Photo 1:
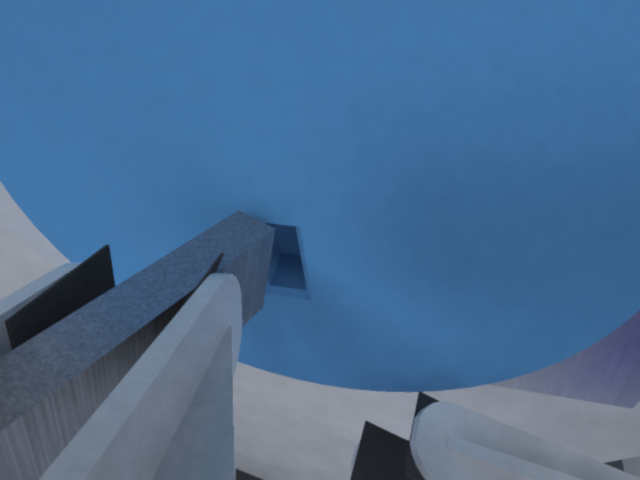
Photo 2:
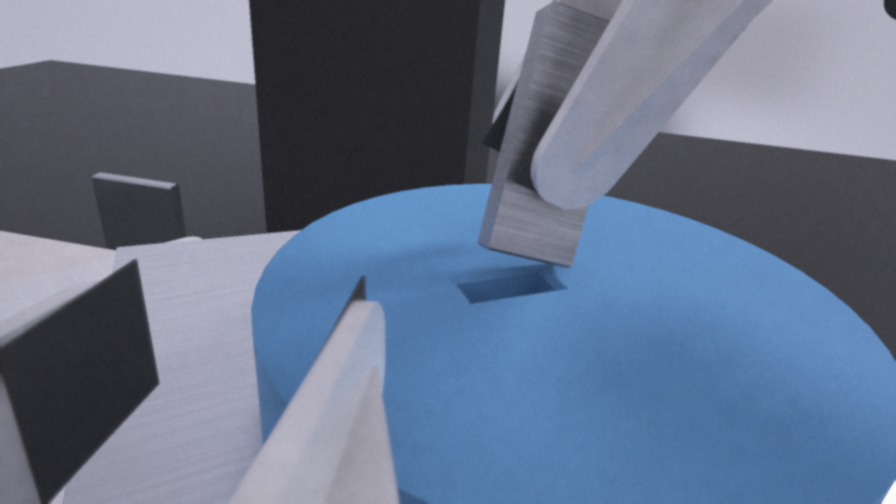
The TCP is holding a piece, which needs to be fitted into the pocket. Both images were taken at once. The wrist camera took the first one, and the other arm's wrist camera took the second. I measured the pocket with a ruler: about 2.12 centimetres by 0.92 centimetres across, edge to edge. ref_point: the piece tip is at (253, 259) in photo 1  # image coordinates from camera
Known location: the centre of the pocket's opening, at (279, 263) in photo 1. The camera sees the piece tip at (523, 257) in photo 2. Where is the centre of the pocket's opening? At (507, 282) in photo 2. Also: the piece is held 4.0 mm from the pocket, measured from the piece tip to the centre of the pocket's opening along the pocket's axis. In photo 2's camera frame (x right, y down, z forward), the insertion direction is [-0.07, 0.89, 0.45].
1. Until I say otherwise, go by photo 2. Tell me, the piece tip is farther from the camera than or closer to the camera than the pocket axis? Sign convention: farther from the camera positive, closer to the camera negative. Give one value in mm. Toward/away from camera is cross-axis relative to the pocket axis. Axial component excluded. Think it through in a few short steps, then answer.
Photo 2: tip at (523, 257), pocket at (507, 282)
Photo 1: tip at (253, 259), pocket at (279, 263)
Let g be the gap along the axis, d the offset away from photo 2's camera, and s the offset to the right in photo 2
s ≈ 2.7 mm
In photo 2 it looks 6.2 mm out along the axis: 0.88 g + 0.48 d - 0.01 s = 6.2
In photo 1 it looks -5.1 mm across the axis (right is positive): -0.98 d + 0.17 s = -5.1
Solving: g = 4.0 mm, d = 5.7 mm
So: 5.7
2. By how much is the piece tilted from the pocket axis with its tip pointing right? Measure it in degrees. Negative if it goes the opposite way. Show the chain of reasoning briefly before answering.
Tip at (523, 257)
50 mm back along its center line: (581, 37)
If it were straight, that would be at (557, 21)
The difference has a component of 28.9 px right
At about 4.95 px/mm, that's 28.9 / 4.95 = 5.8 mm
Its back end leans asin(5.8 / 50) = 7° that way, so its tip points left
So: -7
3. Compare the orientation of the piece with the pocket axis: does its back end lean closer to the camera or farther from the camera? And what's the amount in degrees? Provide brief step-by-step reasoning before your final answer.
If it were straight, the piece would be seen about 64° from end-on
It's seen about 86° from end-on
Its back end leans 86 - 64 = 22° farther from the camera, so its tip points closer to the camera
So: Farther, 22°
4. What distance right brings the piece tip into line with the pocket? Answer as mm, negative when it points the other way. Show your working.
Tip at (523, 257), pocket at (507, 282)
Gap along the axis ≈ 4.0 mm
Pushed straight in, it lands at (521, 272)
Its miss has a component of 11.8 px right
Scale that way ≈ 4.44 px/mm
Offset = 11.8 / 4.44 = 2.7 mm
So: -2.7
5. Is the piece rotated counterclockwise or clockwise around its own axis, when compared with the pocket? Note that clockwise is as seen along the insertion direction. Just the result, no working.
Clockwise
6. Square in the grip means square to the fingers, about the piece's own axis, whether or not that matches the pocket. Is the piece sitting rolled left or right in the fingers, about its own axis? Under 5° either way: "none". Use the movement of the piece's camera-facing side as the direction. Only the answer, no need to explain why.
Left
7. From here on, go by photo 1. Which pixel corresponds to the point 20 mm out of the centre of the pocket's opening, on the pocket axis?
(248, 345)
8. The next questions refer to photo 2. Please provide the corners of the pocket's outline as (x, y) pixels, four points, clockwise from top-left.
(456, 278), (538, 267), (559, 286), (472, 299)
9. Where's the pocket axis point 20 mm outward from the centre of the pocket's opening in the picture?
(519, 198)
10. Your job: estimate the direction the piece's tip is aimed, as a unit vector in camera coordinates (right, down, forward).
[-0.24, 0.97, 0.09]
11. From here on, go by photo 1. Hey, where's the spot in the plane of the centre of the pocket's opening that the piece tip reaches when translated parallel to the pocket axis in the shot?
(259, 245)
